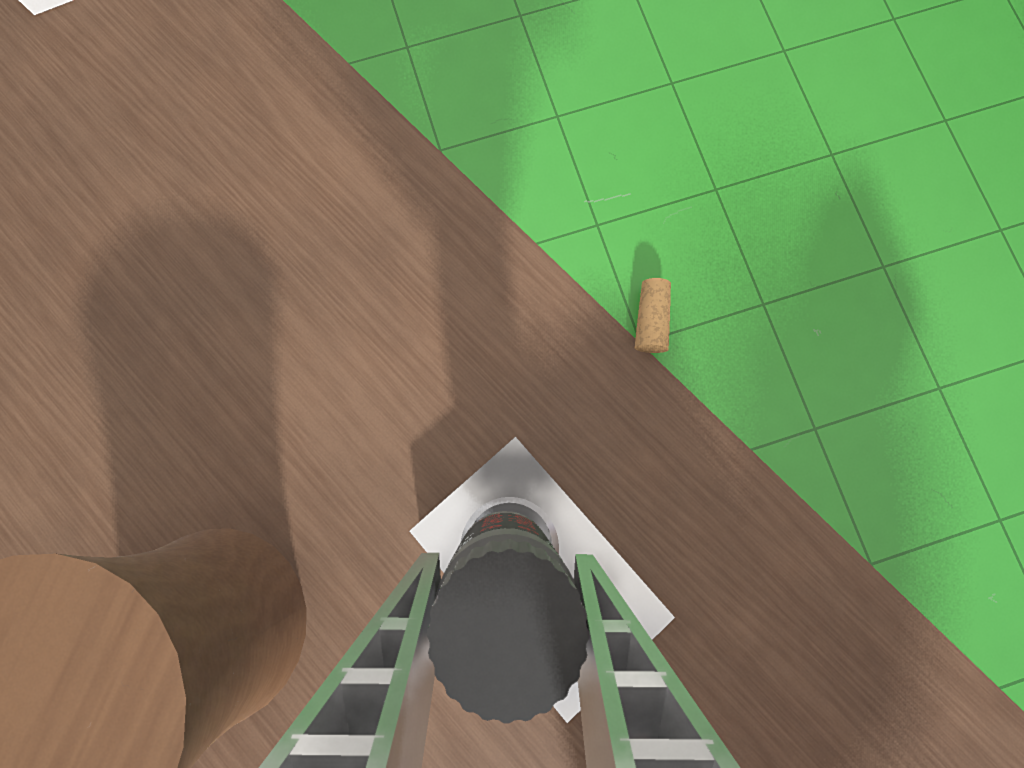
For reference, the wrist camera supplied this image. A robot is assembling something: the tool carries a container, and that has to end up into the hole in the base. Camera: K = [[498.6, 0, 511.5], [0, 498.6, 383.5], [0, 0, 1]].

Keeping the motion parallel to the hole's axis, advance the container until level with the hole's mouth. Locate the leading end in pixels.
(505, 549)

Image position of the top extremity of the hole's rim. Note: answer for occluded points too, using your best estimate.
(509, 503)

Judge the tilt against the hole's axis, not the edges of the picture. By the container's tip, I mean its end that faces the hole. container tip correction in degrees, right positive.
2

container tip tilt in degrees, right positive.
-2

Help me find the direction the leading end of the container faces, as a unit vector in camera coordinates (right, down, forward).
[-0.02, 0.17, 0.99]

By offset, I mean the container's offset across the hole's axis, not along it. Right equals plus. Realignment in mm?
1.3 mm

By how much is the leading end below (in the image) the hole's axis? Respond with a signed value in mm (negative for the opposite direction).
+0.5

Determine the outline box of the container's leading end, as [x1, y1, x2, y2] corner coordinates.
[465, 517, 543, 598]

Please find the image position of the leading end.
(504, 557)

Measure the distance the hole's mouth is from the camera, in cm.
17.1 cm

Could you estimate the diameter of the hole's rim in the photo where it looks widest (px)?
90 px

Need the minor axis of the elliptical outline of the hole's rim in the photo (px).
86 px

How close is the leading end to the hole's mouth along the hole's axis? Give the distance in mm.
Can't tell exactly from nearly end-on: roughly 0 to 18 mm. A look from the side would settle it.

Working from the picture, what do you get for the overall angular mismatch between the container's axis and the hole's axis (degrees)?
2°
